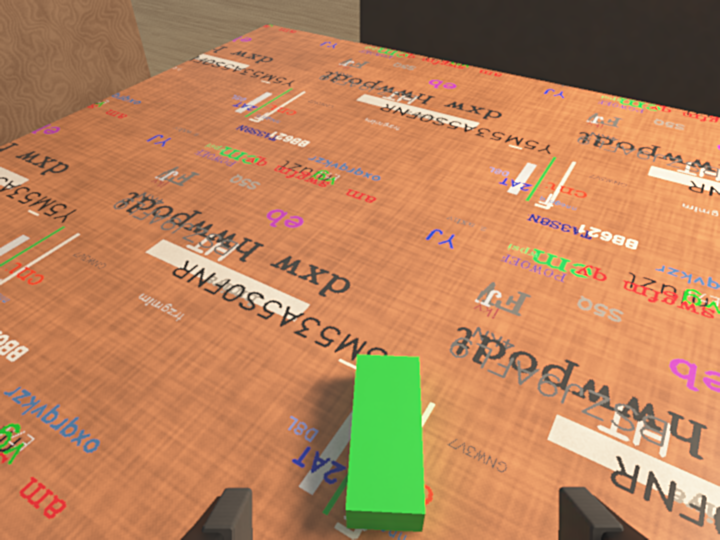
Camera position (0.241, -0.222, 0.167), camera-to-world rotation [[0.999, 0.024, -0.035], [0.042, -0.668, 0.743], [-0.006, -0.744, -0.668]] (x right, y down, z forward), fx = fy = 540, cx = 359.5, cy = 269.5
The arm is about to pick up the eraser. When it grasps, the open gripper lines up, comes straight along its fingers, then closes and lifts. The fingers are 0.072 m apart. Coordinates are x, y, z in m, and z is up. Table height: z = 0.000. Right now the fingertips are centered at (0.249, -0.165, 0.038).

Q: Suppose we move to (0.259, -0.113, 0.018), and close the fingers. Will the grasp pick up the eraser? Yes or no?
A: No
